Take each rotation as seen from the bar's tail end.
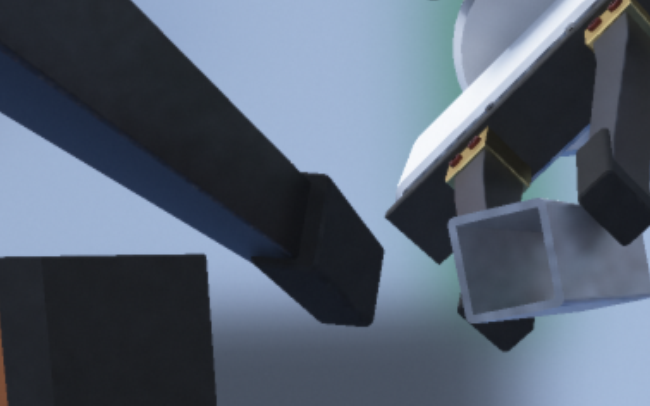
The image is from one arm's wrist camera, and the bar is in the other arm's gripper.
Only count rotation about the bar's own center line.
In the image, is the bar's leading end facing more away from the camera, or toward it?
toward

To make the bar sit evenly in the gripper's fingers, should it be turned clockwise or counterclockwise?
clockwise
